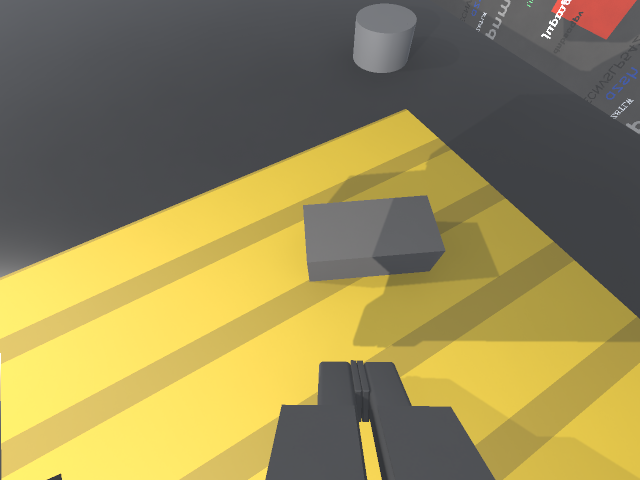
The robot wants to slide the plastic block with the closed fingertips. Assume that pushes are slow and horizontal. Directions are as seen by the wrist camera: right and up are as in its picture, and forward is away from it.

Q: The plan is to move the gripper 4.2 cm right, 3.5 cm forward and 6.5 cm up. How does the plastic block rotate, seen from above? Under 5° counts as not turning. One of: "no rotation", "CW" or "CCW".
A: CCW

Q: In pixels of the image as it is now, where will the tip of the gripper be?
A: [426, 220]

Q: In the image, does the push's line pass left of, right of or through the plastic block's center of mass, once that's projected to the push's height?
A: Right of it
